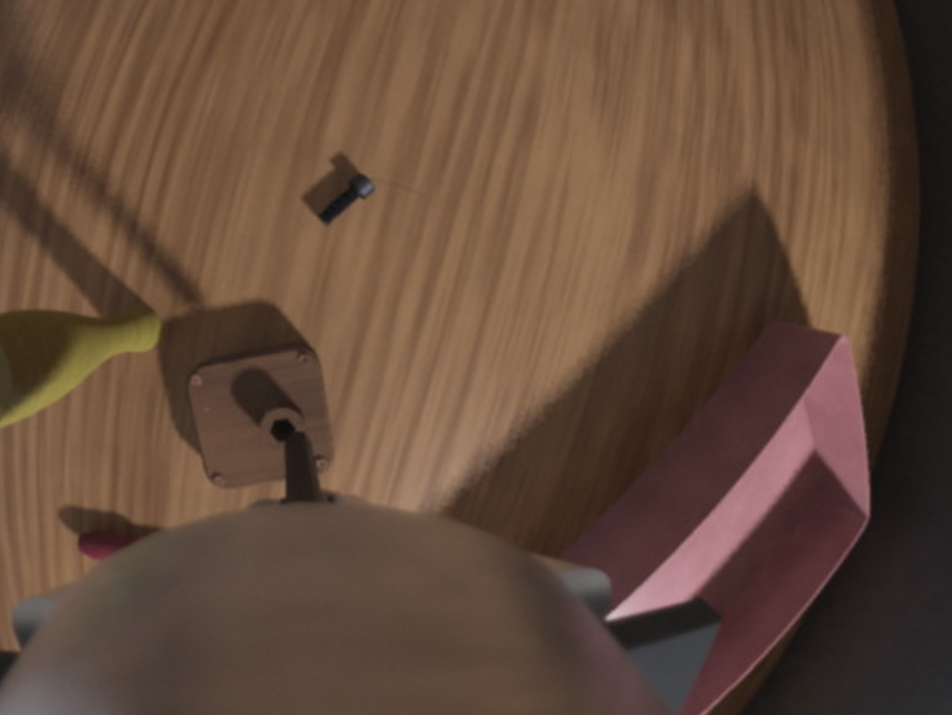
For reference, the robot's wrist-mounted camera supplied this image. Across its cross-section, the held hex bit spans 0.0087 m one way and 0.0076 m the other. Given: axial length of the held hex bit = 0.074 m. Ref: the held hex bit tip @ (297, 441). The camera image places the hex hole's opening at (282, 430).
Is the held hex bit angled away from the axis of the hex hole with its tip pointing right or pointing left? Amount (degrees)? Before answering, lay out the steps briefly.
Tip at (297, 441)
30 mm back along its center line: (301, 472)
If it were straight, that would be at (297, 475)
The difference has a component of 3.5 px right
At about 3.69 px/mm, that's 3.5 / 3.69 = 0.9 mm
Its back end leans asin(0.9 / 30) = 2° that way, so its tip points left
Answer: Left, 2°

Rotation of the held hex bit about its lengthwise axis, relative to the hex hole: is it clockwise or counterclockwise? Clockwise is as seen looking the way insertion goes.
Clockwise

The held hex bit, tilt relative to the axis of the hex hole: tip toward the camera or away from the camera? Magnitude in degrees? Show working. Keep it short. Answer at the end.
Tip at (297, 441)
30 mm back along its center line: (301, 472)
If it were straight, that would be at (297, 475)
The difference has a component of 2.3 px toward the camera
At about 3.45 px/mm, that's 2.3 / 3.45 = 0.7 mm
Its back end leans asin(0.7 / 30) = 1° that way, so its tip points away from the camera
Answer: Away, 1°

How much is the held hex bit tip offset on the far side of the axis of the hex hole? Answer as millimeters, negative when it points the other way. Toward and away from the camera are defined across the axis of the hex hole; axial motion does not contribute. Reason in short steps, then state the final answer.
Tip at (297, 441), hex hole at (282, 430)
Gap along the axis ≈ 11.4 mm
Pushed straight in, it lands at (297, 432)
Its miss has a component of 0.8 px away from the camera
Scale that way ≈ 2.73 px/mm
Offset = 0.8 / 2.73 = 0.3 mm
Answer: 0.3

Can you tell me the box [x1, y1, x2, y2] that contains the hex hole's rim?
[270, 418, 295, 442]

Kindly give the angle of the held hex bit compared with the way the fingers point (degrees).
2°

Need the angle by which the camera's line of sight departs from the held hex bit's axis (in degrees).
16°

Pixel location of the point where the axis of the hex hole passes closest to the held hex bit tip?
(281, 440)

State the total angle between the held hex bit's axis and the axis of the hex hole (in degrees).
2°
